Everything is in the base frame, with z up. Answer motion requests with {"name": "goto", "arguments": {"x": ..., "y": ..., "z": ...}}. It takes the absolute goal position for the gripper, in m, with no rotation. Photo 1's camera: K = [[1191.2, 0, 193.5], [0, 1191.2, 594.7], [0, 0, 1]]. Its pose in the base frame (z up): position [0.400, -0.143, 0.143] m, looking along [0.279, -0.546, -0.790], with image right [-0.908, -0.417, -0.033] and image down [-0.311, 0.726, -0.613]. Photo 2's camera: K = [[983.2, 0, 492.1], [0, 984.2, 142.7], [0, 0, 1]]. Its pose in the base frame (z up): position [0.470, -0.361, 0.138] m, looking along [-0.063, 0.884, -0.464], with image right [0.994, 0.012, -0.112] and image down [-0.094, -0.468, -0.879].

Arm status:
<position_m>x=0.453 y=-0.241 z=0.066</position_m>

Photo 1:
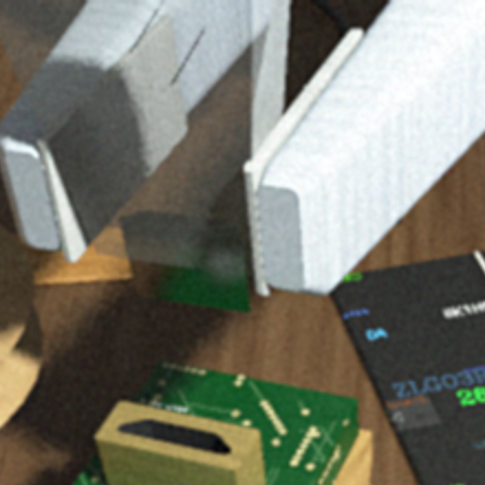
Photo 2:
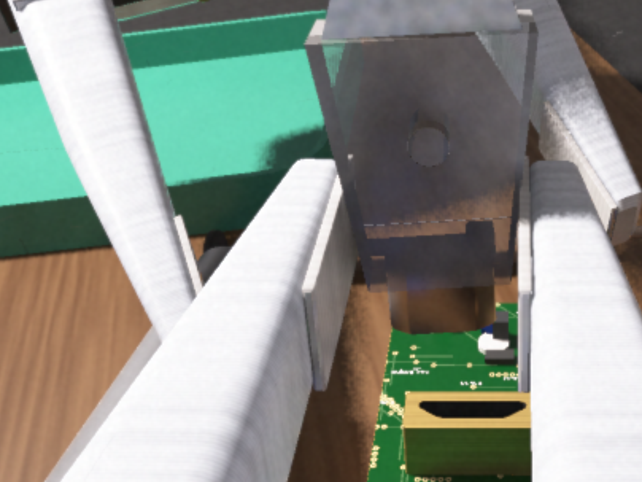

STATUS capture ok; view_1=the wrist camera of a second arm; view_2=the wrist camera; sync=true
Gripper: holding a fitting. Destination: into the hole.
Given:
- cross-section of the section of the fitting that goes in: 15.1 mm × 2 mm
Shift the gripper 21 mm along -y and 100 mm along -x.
{"name": "goto", "arguments": {"x": 0.353, "y": -0.262, "z": 0.066}}
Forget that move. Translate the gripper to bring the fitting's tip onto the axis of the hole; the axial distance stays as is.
{"name": "goto", "arguments": {"x": 0.457, "y": -0.237, "z": 0.066}}
